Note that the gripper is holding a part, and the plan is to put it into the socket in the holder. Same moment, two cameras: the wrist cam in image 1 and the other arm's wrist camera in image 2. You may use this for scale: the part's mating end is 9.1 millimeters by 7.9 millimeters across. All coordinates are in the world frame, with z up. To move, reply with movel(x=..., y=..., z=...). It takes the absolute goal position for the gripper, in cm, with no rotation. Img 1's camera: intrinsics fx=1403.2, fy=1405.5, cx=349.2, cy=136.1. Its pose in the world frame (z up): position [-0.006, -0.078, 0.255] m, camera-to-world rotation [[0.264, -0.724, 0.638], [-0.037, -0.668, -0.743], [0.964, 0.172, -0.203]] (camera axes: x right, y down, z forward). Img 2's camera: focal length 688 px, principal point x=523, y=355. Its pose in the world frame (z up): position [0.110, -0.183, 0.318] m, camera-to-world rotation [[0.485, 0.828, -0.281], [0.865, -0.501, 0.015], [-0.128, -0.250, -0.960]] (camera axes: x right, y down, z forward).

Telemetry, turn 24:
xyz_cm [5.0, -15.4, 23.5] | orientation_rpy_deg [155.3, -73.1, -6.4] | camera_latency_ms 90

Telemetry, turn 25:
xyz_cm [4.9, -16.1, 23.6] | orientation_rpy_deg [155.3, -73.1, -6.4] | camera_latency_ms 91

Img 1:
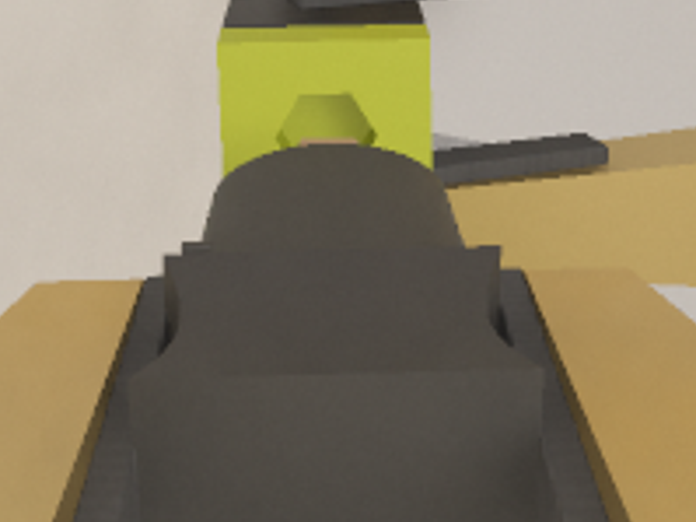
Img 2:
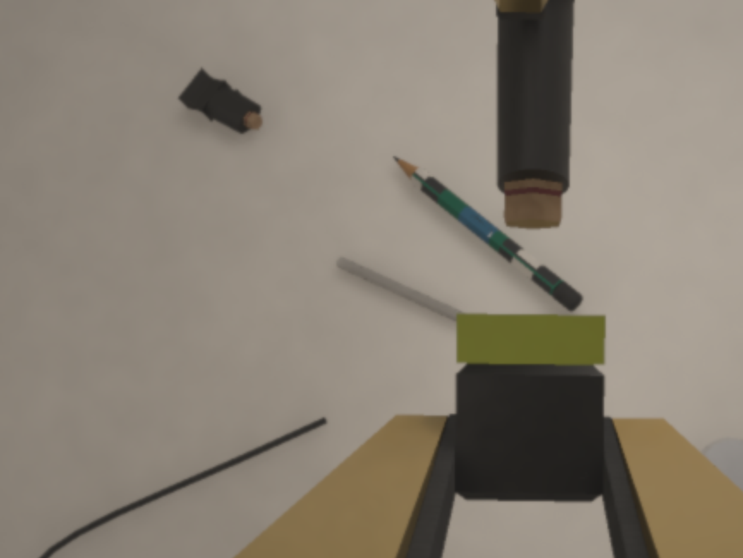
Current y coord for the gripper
-16.1
